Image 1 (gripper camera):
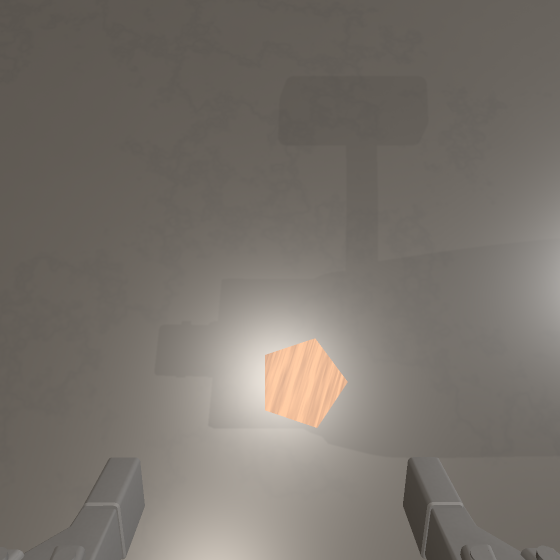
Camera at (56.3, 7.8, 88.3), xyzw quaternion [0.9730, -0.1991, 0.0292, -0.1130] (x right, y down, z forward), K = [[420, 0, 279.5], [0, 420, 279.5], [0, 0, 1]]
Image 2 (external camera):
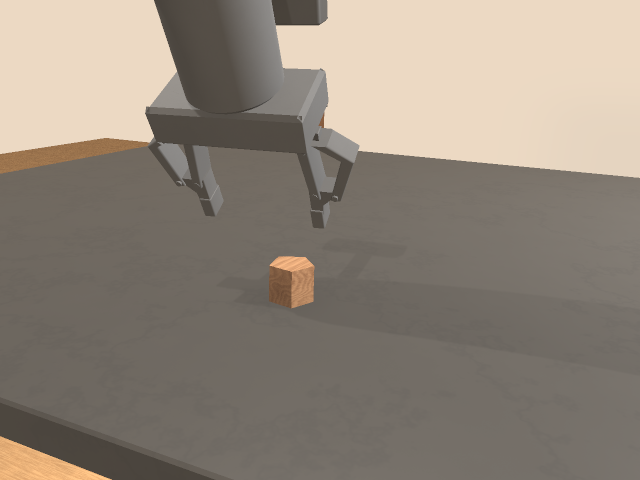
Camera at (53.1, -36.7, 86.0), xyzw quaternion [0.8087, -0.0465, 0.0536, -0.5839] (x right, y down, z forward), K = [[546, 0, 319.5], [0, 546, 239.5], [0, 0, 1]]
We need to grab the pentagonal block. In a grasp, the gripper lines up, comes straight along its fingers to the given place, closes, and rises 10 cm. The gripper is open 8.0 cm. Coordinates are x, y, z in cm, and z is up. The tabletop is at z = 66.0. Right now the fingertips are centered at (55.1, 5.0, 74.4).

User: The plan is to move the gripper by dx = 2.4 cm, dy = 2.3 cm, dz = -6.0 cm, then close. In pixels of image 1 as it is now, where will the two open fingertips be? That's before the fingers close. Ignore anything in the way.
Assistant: (216, 379) and (389, 379)

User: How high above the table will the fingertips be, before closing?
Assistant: 2.3 cm

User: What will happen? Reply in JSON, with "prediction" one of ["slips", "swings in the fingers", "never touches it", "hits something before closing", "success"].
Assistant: {"prediction": "success"}

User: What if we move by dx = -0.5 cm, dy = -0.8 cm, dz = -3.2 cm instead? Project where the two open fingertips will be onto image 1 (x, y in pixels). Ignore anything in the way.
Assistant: (164, 490) and (378, 490)

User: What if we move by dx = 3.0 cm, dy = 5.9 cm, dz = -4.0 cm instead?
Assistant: (193, 295) and (377, 296)
